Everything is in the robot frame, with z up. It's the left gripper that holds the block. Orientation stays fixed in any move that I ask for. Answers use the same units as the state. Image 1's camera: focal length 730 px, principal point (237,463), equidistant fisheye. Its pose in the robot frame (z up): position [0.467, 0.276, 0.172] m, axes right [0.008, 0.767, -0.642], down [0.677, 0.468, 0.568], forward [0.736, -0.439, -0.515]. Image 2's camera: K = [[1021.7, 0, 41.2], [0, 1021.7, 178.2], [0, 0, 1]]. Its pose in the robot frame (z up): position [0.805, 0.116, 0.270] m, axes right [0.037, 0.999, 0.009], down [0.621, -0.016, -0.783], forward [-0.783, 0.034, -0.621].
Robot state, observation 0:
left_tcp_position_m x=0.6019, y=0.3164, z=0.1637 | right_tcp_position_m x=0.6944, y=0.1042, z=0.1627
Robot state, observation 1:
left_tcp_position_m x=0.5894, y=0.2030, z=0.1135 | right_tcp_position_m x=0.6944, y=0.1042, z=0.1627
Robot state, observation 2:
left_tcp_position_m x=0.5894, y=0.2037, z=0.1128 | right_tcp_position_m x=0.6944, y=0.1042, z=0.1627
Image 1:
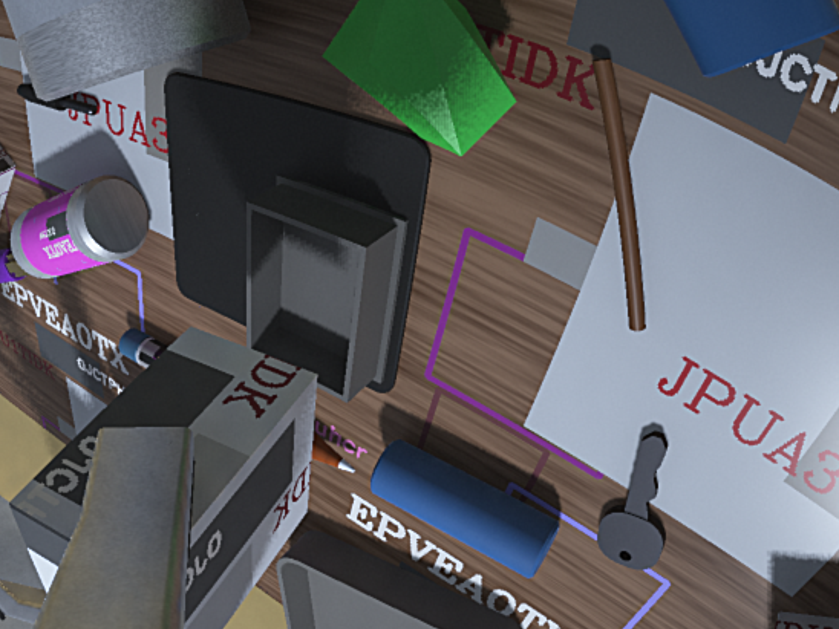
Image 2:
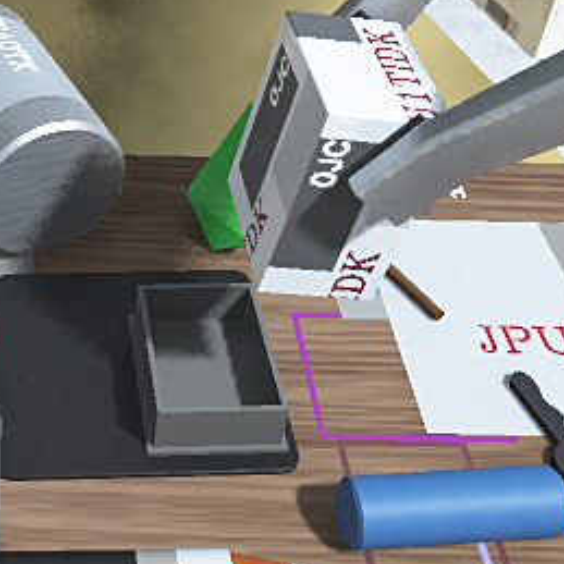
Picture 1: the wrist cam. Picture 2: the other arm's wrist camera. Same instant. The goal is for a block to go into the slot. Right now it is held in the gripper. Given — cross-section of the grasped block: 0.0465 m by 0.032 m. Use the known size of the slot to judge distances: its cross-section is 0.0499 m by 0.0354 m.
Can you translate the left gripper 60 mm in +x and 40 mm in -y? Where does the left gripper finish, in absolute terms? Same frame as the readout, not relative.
x=0.6494, y=0.1637, z=0.1128
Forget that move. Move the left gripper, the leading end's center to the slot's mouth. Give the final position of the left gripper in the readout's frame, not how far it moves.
x=0.5882, y=0.1839, z=0.0677
